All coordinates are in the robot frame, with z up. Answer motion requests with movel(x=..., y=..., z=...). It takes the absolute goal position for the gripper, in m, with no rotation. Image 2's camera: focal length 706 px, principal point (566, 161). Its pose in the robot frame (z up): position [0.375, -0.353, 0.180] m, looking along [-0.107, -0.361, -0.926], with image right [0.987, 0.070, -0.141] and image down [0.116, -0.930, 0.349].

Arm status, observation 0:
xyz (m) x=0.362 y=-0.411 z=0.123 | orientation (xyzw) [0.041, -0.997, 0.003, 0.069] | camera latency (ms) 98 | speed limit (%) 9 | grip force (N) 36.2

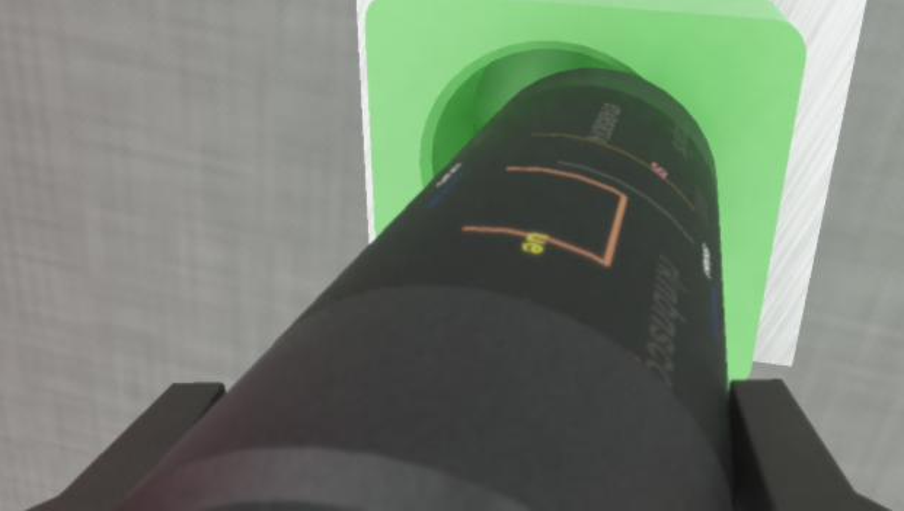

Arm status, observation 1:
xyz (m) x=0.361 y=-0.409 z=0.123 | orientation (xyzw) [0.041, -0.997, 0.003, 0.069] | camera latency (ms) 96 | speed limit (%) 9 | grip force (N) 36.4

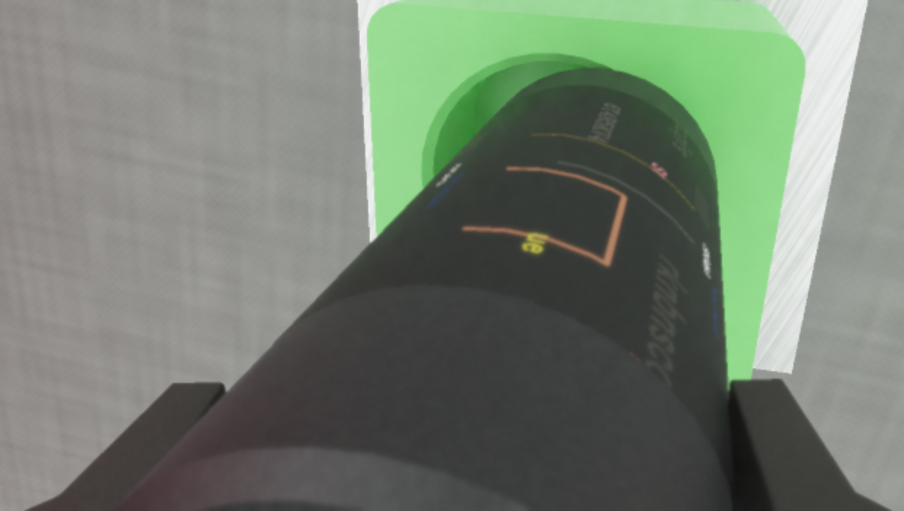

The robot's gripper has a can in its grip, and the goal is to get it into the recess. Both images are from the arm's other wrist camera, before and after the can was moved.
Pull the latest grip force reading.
36.4 N
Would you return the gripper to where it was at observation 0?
movel(x=0.362, y=-0.411, z=0.123)
